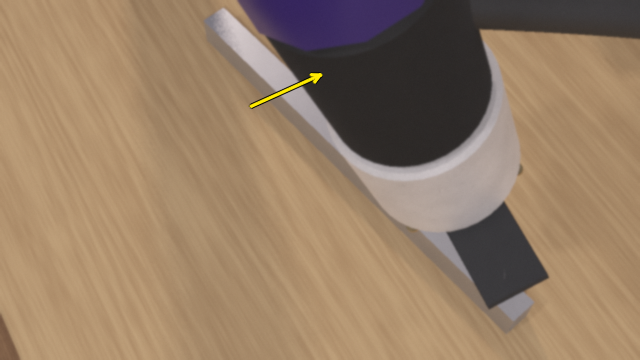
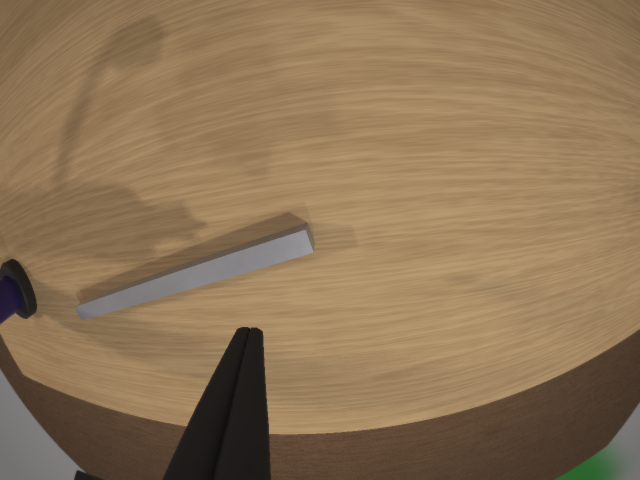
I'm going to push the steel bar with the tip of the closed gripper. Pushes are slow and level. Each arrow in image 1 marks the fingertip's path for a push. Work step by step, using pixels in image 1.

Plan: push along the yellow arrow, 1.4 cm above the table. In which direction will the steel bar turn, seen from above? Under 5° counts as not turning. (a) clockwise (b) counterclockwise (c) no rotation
Center of mass: (352, 157)
Path: (251, 106) to (320, 75)
Looking along the push, its line passes 6.0 cm left of the center of mass.
Pushing on the left turns it clockwise.
Answer: a
